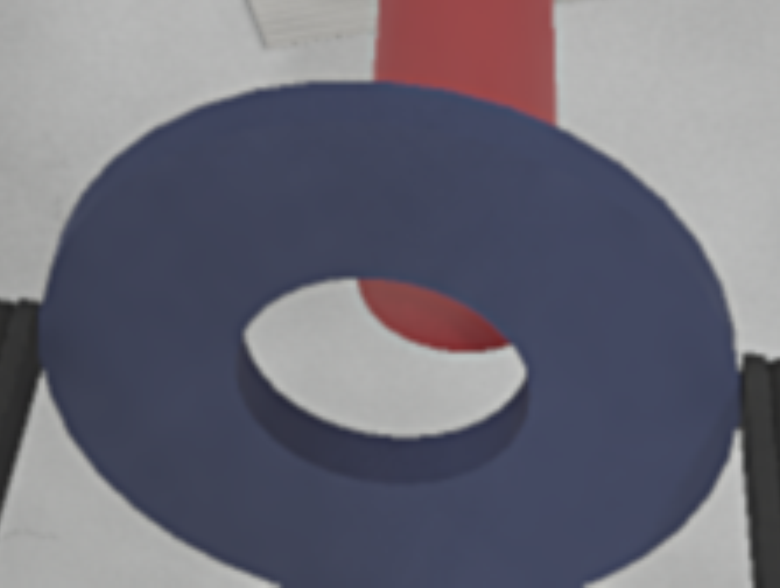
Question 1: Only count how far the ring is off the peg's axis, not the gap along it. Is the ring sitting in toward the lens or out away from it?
out
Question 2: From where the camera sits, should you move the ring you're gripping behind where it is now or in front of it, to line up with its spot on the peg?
In front
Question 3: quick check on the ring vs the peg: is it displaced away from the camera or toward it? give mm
away from the camera, 3 mm
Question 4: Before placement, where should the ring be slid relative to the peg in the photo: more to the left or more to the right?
It should be slid more to the right.
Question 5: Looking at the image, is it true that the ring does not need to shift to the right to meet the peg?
No
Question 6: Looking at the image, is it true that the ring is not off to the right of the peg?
Yes
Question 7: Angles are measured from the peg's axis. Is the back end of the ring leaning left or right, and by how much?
Left, 2°
